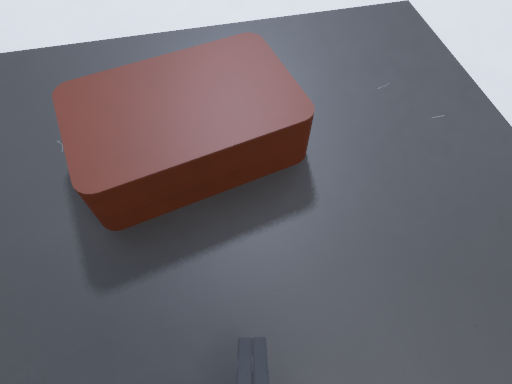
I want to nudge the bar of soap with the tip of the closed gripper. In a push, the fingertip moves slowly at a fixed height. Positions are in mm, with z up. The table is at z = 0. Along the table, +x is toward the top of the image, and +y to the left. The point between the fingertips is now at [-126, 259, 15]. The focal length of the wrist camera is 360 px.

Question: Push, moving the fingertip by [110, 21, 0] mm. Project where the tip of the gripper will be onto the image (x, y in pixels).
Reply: [205, 87]

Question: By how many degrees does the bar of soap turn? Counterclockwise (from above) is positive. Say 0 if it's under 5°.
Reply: 35

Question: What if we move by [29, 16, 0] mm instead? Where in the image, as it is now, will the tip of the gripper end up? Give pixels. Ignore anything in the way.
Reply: [204, 262]
